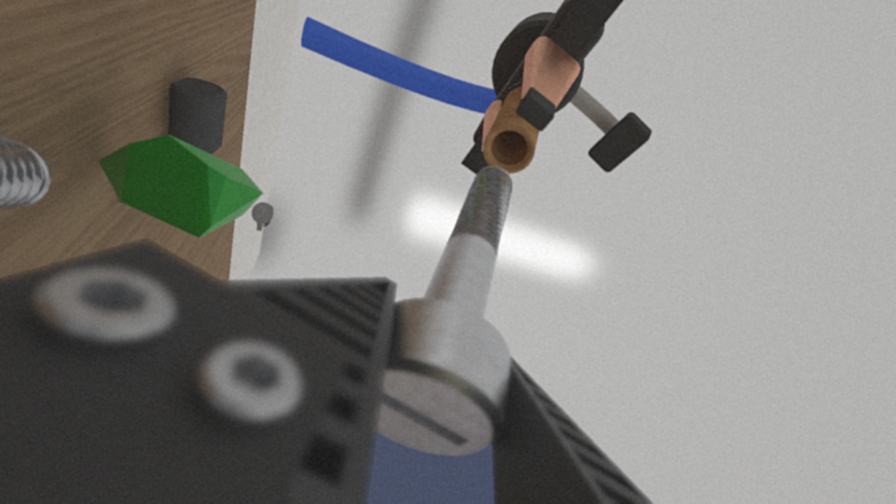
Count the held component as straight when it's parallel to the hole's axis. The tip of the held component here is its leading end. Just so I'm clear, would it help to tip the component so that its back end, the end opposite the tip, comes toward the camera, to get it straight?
No
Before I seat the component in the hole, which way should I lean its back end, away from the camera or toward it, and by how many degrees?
Away from the camera, by 3.7 degrees.
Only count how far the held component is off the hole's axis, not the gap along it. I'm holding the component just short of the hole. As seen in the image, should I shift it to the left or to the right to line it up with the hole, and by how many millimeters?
To the right, 1.3 mm
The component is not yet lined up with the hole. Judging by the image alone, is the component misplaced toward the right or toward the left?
Toward the left
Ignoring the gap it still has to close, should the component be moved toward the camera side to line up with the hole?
Yes
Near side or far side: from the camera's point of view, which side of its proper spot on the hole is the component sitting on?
Far side
